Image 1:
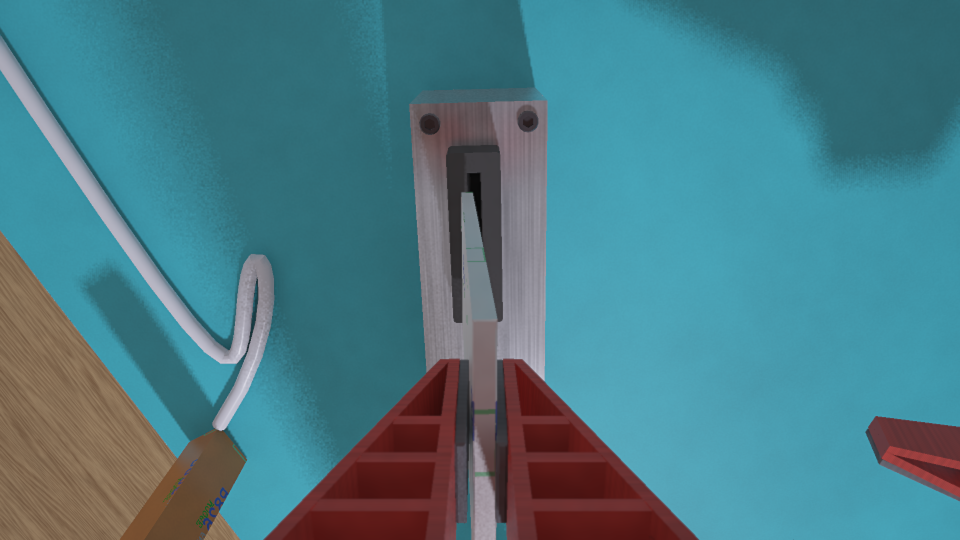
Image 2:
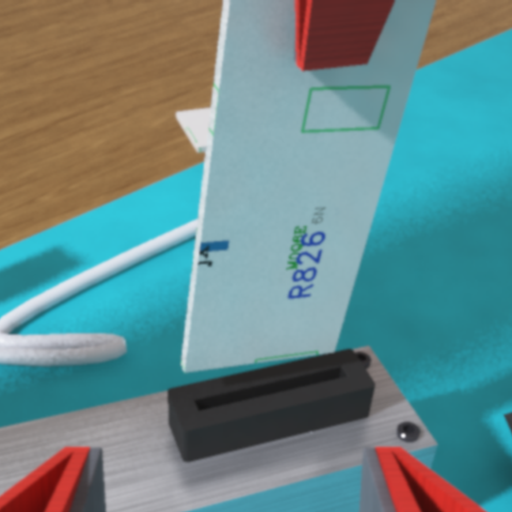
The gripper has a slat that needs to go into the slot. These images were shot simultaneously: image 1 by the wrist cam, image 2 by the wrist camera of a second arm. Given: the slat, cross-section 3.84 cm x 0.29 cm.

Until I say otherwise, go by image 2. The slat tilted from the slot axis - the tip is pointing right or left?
left

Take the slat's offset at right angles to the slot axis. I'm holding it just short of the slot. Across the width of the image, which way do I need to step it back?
To the right.

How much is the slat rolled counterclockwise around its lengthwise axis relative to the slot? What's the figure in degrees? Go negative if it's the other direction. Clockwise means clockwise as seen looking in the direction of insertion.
-1

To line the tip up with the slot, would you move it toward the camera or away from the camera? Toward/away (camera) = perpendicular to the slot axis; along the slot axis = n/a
toward

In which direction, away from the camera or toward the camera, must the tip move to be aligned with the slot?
toward

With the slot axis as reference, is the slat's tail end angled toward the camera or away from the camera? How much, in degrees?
0°
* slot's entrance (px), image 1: [475, 241]
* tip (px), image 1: [467, 262]
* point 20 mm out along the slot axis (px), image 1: [475, 266]
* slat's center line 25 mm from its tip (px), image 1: [469, 290]
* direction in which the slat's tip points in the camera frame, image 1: [-0.04, -0.28, 0.96]
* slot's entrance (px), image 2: [272, 387]
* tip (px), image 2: [259, 358]
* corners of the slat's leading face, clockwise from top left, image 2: [181, 364], [329, 344], [334, 352], [184, 373]
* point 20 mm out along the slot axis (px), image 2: [278, 326]
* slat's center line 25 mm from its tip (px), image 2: [276, 277]
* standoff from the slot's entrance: 8.6 mm
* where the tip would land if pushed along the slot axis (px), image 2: [257, 383]
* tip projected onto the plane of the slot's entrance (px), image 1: [468, 252]
